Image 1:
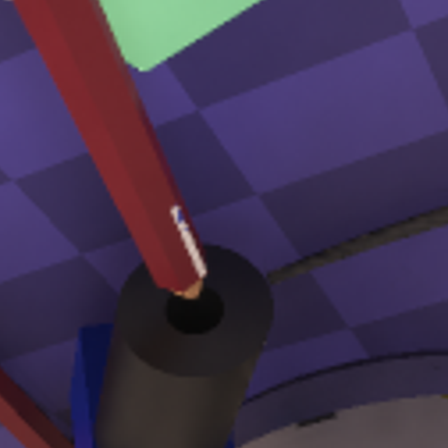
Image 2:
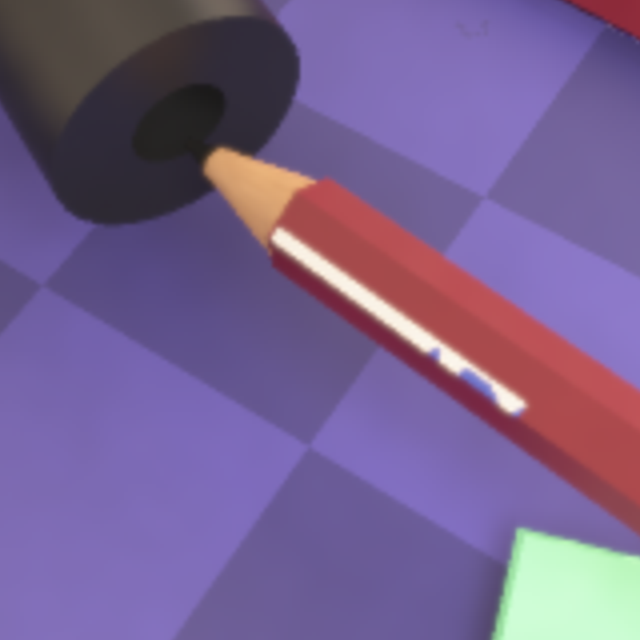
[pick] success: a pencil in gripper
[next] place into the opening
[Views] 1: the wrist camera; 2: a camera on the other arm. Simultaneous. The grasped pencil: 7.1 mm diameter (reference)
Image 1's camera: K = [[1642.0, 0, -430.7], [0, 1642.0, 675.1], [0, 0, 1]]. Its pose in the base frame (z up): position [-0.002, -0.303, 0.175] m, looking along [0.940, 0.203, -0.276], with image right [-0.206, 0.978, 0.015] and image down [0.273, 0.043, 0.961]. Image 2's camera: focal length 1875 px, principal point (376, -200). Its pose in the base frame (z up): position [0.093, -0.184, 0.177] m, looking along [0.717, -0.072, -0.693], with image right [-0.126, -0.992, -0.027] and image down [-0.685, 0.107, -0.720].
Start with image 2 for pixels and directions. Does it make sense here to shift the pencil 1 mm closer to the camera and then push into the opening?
No. Swing the pencil's rear end 17.2 degrees left, pivoting on its leading end. Then make that move, and push it straight in.
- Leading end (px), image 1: (194, 298)
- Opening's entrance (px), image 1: (194, 309)
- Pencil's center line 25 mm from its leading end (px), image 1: (159, 223)
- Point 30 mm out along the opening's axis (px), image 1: (228, 189)
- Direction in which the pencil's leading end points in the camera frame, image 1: [0.49, 0.17, 0.85]
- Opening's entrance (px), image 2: (179, 123)
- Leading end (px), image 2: (188, 142)
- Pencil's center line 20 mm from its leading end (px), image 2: (399, 292)
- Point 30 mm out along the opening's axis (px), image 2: (405, 455)
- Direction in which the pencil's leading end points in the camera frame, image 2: [-0.75, -0.40, 0.53]
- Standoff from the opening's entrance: 1 mm
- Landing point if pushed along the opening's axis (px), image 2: (180, 131)
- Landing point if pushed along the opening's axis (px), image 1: (193, 303)
